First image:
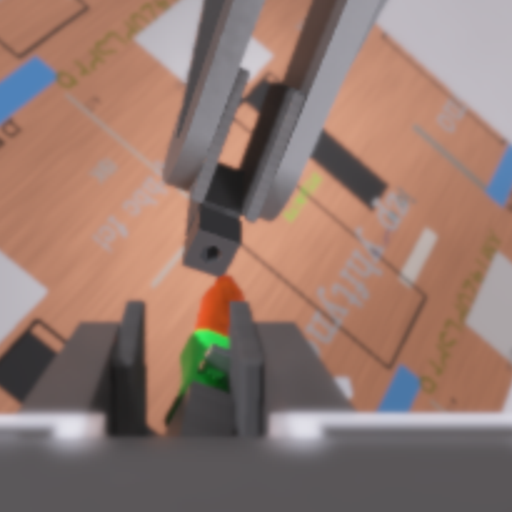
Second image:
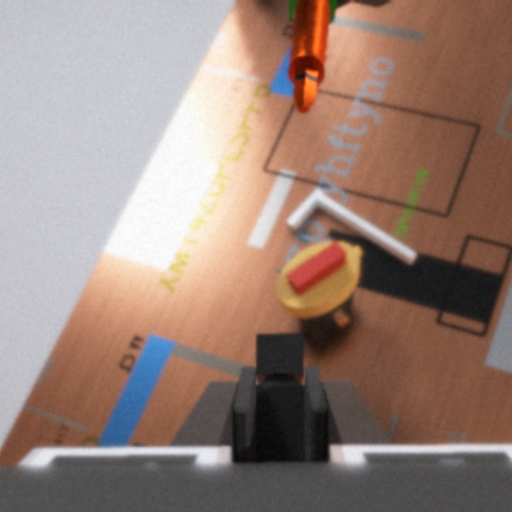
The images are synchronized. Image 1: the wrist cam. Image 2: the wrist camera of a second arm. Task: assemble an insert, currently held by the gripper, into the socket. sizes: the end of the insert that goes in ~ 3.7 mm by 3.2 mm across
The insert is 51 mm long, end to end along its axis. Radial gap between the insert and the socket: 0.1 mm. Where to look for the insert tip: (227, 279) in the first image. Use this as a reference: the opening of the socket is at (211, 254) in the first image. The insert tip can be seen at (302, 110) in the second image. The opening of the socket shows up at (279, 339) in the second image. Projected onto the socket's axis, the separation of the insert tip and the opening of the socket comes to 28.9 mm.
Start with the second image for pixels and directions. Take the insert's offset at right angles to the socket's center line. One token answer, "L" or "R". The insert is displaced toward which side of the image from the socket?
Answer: R

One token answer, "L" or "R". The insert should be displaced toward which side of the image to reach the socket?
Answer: L

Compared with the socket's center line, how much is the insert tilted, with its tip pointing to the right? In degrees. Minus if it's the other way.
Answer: -6

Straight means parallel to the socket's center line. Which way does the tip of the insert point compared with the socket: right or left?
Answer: Left

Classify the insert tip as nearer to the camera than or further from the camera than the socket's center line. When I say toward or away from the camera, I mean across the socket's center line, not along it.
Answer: Nearer

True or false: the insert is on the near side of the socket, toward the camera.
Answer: True

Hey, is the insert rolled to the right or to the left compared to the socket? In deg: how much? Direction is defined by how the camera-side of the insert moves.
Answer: Unclear from this view: probably between 8 degrees left and 24 degrees right. I'd look again from closer, or from another side.
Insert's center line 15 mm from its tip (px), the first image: (212, 353)
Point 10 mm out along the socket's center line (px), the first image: (208, 293)
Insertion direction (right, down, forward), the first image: [0.05, -0.72, 0.69]
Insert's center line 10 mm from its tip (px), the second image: (309, 44)
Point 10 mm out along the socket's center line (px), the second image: (279, 281)
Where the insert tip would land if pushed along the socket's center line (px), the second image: (305, 307)
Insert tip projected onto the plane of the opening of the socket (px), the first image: (233, 159)
